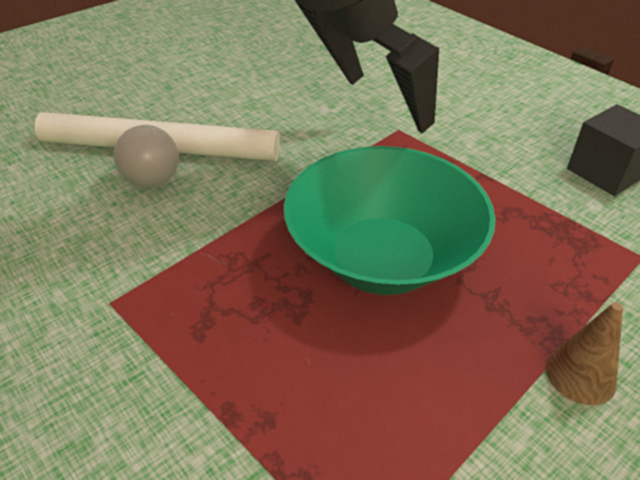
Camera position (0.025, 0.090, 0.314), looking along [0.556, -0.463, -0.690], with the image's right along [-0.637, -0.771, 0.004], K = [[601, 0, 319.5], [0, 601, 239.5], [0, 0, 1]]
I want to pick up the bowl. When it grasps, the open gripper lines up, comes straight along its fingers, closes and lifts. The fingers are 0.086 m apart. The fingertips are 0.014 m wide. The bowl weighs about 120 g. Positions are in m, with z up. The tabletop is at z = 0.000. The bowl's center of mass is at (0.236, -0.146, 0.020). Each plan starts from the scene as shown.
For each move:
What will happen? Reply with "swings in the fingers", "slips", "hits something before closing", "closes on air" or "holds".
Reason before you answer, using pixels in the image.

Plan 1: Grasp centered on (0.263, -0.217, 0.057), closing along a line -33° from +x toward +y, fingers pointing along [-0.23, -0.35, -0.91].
Open fingertips: (418, 108) and (446, 173)
Their height above the table: 0.057 m
Way in: clear.
Between the pads: nothing. They close 0.009 m short of it.
Answer: closes on air

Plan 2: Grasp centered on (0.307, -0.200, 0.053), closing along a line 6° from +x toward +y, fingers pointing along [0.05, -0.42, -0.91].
Open fingertips: (335, 105) and (419, 148)
Their height above the table: 0.053 m
Way in: clear.
Between the pads: nothing. They close 0.004 m short of it.
Answer: closes on air
